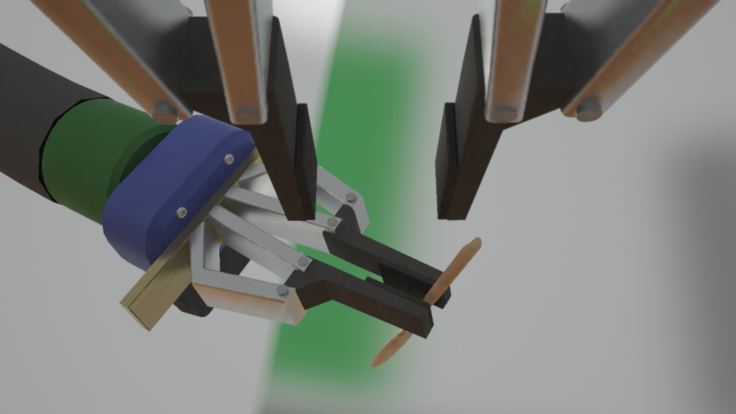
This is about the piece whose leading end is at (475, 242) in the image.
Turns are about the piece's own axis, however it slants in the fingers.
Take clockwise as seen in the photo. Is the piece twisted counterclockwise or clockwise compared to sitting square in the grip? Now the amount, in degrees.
16 degrees clockwise

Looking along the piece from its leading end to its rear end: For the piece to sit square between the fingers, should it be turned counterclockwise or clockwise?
Counterclockwise

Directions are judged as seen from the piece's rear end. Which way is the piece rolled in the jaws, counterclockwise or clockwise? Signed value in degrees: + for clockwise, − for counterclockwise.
-16
